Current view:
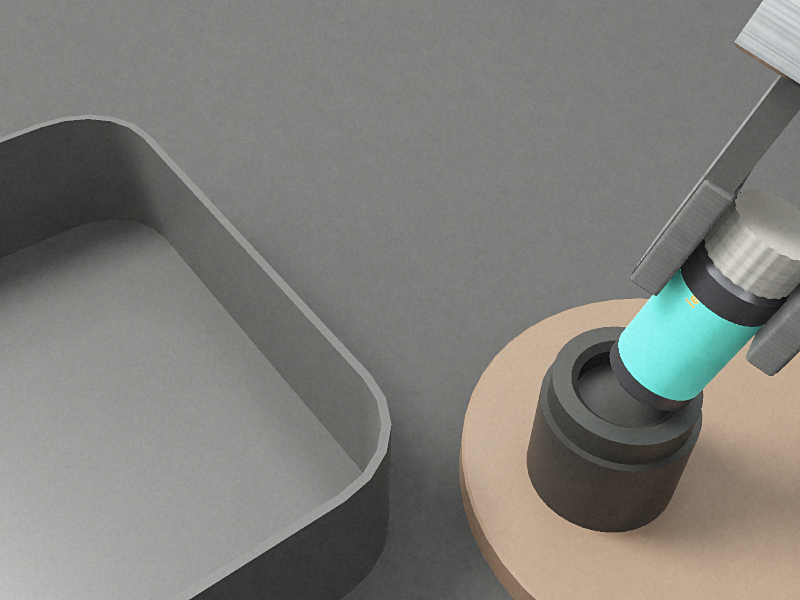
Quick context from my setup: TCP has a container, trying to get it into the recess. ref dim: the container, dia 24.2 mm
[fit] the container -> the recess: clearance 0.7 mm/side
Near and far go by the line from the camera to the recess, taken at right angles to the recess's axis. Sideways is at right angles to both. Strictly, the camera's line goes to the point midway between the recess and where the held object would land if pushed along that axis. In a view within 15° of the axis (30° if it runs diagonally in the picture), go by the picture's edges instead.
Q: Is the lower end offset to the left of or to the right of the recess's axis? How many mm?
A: 4 mm right

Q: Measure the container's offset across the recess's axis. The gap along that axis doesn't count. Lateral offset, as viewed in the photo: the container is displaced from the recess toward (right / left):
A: Right

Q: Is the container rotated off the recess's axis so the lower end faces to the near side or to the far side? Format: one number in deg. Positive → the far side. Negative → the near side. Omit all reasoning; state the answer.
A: -9

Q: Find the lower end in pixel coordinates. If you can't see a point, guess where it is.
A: (647, 377)

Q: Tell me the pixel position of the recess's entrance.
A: (627, 382)

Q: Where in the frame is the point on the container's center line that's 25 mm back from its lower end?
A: (700, 316)

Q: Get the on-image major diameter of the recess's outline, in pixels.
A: 99

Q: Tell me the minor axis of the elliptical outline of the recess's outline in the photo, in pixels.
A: 73

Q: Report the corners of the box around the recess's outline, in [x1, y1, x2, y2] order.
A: [579, 345, 675, 422]

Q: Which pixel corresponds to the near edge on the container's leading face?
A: (641, 402)

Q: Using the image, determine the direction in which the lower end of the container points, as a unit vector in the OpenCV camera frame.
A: [-0.34, 0.65, 0.68]

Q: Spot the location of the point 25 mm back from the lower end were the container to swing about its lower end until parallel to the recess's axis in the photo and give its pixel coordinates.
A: (669, 313)

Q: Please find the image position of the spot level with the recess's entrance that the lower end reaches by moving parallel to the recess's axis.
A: (644, 385)
